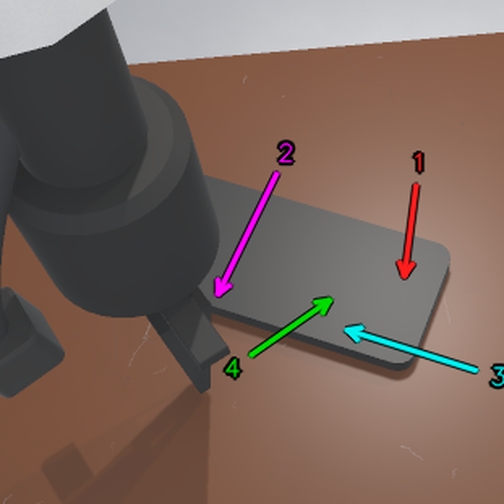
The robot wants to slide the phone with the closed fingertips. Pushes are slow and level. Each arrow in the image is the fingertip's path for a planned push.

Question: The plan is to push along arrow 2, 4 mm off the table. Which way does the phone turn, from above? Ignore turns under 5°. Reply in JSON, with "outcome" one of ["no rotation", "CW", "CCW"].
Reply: {"outcome": "CCW"}
